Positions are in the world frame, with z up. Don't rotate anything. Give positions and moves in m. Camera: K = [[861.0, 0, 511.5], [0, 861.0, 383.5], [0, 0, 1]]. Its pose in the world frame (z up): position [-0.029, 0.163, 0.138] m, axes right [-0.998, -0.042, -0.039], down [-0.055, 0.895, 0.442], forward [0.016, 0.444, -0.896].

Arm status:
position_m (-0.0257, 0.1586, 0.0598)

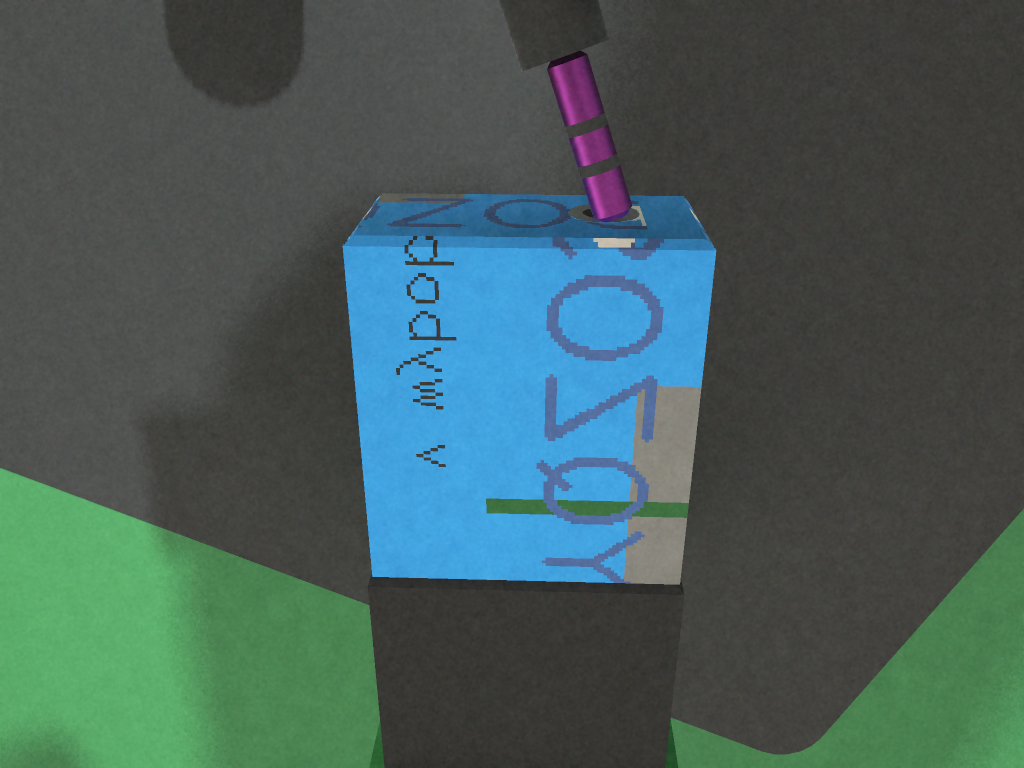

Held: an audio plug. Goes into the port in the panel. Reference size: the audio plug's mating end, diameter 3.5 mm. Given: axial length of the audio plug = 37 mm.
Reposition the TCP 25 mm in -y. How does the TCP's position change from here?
(0.0000, -0.0250, 0.0000)
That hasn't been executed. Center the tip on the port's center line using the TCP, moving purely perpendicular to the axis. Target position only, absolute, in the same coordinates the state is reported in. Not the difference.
(-0.0254, 0.1586, 0.0506)
